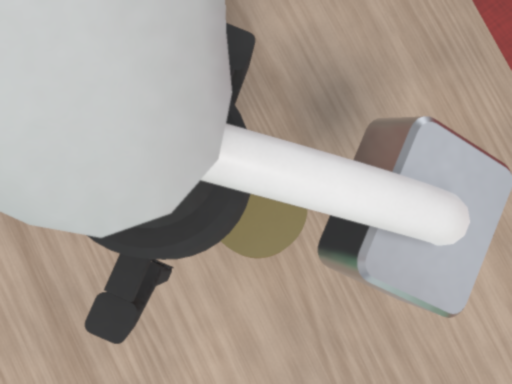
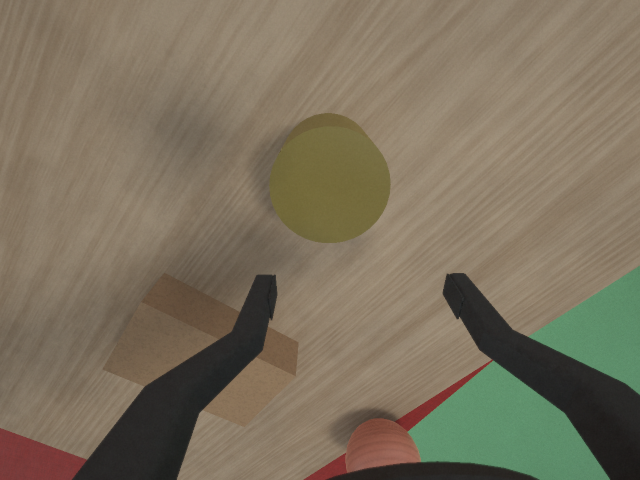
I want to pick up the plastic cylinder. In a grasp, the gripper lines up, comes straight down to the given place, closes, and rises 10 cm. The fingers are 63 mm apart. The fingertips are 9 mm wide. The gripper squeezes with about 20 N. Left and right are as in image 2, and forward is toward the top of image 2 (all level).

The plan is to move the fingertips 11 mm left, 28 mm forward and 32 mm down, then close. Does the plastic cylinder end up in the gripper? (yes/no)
yes

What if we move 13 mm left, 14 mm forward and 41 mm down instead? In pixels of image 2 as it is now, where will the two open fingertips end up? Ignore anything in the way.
(257, 208) and (390, 207)

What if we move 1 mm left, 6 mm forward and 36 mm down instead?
(283, 227) and (417, 227)

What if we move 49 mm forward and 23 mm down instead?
(275, 139) and (446, 138)

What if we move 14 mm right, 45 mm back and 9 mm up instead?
(313, 384) and (464, 384)
